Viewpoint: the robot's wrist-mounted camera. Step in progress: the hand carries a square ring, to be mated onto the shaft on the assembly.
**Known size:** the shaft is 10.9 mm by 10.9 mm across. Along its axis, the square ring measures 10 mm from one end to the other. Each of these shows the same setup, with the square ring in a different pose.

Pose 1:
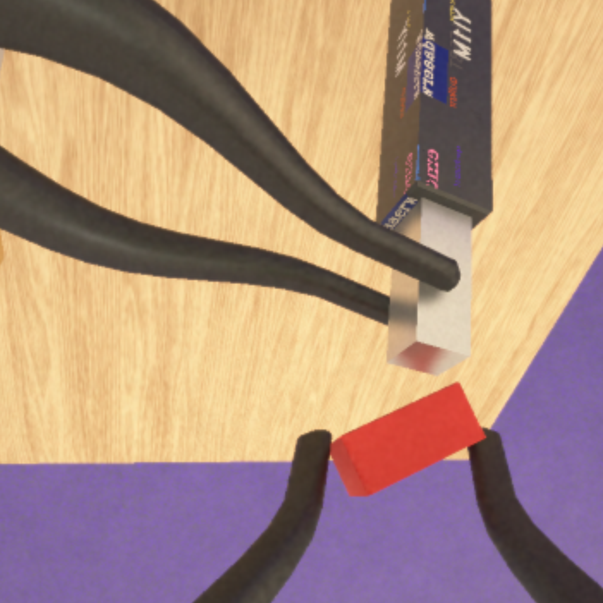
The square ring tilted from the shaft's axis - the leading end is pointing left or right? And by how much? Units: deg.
Left, 28°
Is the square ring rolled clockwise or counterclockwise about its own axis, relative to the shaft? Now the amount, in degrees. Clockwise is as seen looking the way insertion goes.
Counterclockwise, 18°
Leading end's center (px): [387, 415]
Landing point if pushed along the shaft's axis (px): [390, 364]
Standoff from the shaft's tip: 9.9 mm

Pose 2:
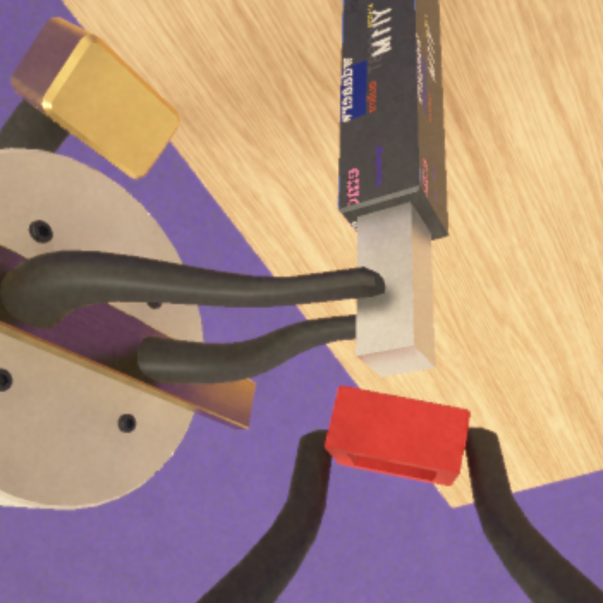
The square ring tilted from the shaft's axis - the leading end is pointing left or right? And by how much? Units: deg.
Right, 12°
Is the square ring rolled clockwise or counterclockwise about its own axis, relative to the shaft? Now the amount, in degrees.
Clockwise, 23°
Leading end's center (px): [404, 411]
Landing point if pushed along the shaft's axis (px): [404, 365]
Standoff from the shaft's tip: 8.8 mm

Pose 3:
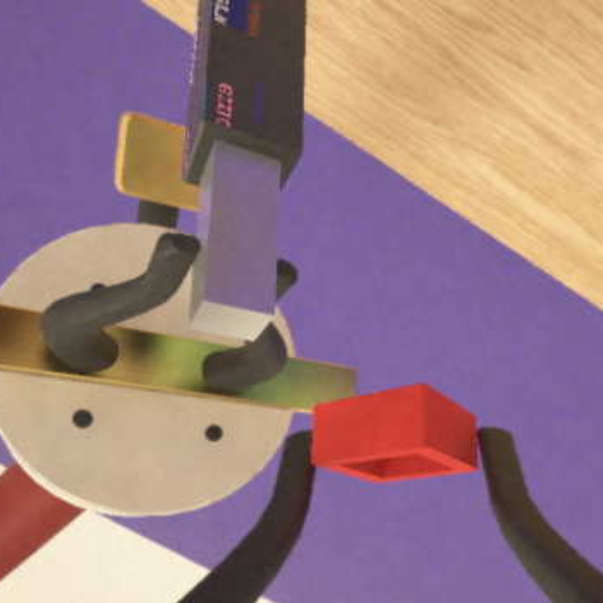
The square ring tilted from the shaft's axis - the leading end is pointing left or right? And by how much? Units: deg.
0°
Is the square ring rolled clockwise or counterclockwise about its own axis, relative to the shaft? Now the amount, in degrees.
Clockwise, 31°
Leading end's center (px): [397, 410]
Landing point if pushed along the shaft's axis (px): [395, 356]
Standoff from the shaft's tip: 10.3 mm

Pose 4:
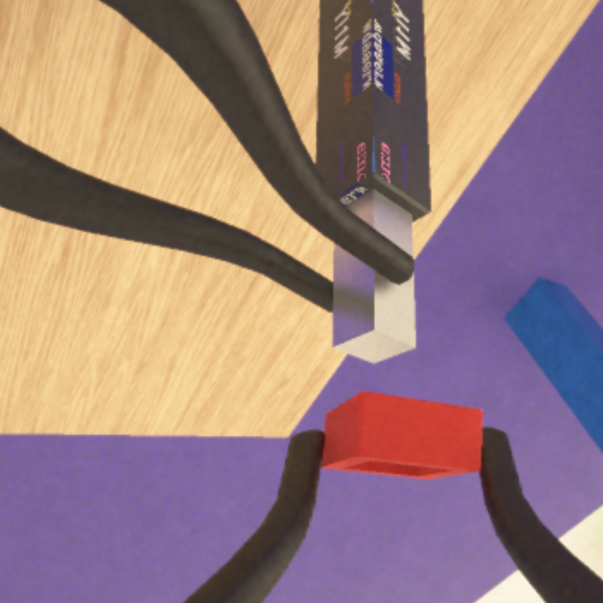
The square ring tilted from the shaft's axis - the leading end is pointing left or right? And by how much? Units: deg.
Right, 5°
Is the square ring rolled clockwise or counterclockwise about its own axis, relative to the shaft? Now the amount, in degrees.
Counterclockwise, 26°
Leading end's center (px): [400, 411]
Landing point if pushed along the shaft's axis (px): [398, 346]
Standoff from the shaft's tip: 12.5 mm

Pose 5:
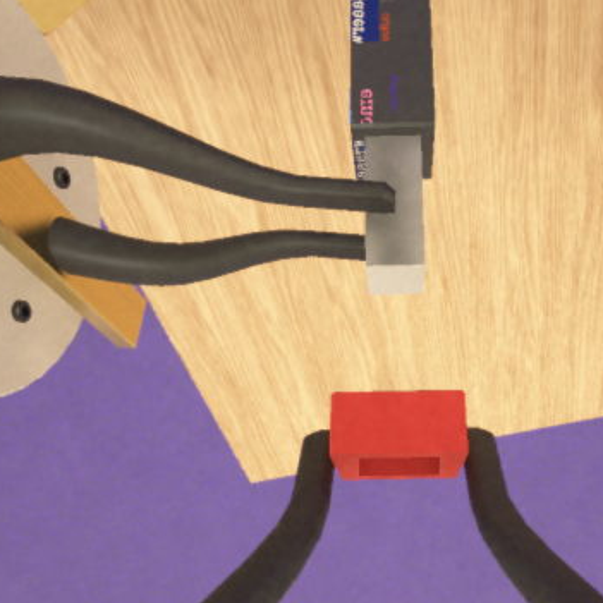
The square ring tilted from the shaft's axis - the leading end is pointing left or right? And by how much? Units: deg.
0°
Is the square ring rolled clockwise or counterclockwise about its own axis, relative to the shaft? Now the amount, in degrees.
0°
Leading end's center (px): [398, 410]
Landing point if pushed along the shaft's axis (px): [395, 280]
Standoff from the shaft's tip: 26.0 mm

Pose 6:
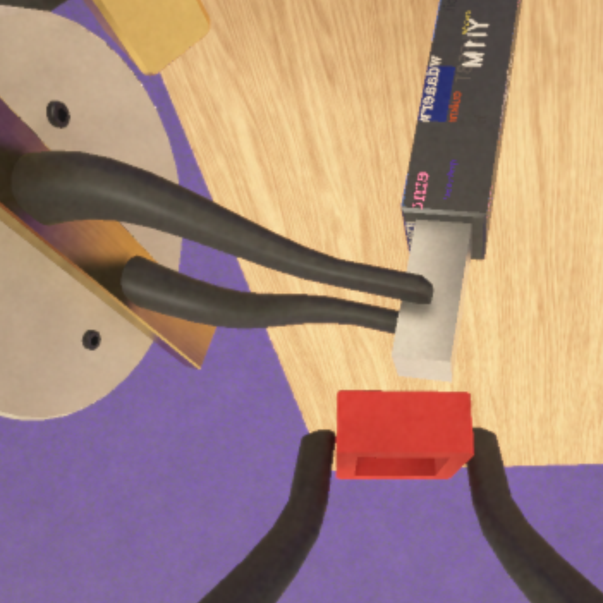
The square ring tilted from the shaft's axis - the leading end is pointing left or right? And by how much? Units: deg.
Left, 10°
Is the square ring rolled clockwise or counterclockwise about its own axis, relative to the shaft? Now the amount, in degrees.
Clockwise, 12°
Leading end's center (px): [398, 410]
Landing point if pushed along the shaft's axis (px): [407, 358]
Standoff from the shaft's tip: 10.0 mm

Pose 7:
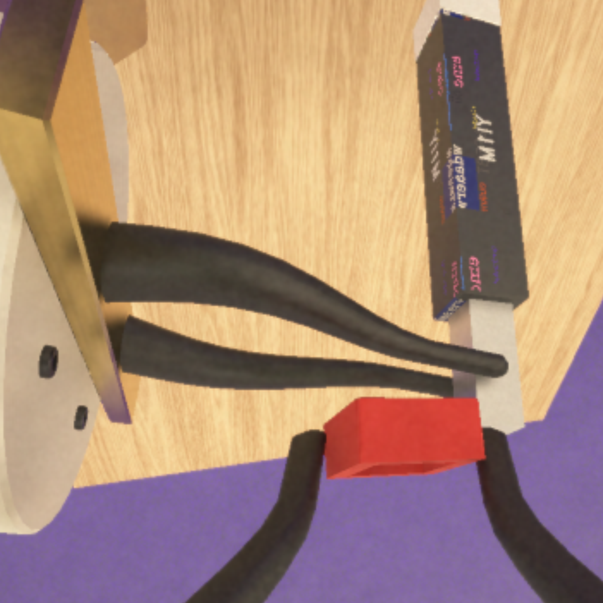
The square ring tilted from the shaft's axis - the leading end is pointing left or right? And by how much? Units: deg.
Left, 2°
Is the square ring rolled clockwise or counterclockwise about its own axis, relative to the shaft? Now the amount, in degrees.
Clockwise, 1°
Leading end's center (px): [396, 411]
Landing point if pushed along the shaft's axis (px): [396, 405]
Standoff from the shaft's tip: 1.1 mm

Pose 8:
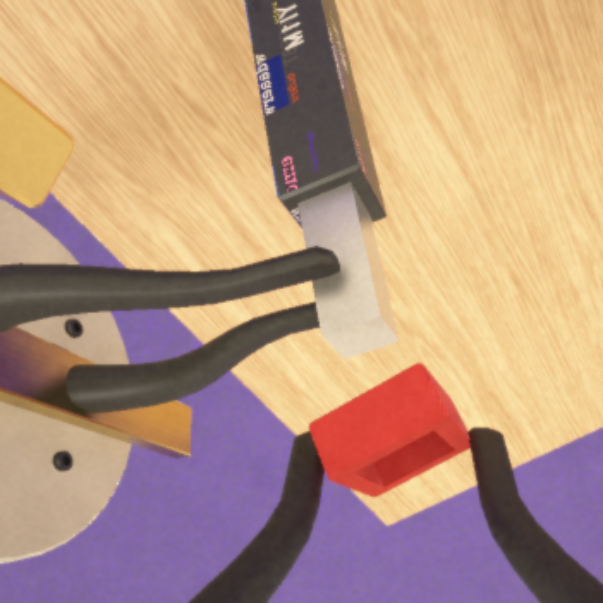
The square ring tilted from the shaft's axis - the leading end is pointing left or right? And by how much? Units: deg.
Left, 11°
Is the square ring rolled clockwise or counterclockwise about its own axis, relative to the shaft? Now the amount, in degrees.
Counterclockwise, 1°
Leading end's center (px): [384, 410]
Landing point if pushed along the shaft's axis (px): [371, 349]
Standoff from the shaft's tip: 12.4 mm
